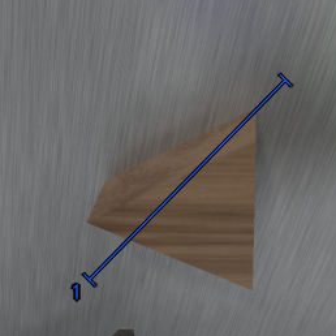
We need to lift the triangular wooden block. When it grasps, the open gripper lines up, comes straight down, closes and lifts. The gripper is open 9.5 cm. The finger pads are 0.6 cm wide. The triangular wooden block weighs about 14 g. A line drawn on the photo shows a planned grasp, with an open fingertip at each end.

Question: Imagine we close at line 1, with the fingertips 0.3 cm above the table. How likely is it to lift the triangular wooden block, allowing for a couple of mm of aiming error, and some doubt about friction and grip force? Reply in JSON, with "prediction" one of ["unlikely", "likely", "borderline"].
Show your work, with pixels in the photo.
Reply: Open fingertips: (89, 279) and (285, 80)
Way in: clear.
The fingers overlap it by 1.7 cm from their tips.
Width at the pads: 4.5 cm
Once gripped, the pads press on it about 5° from head-on.
Weight: about 14 g
Center of mass: (202, 201), 1.0 cm horizontally from the middle of where it's gripped
The pads can hold that.
Answer: {"prediction": "likely"}
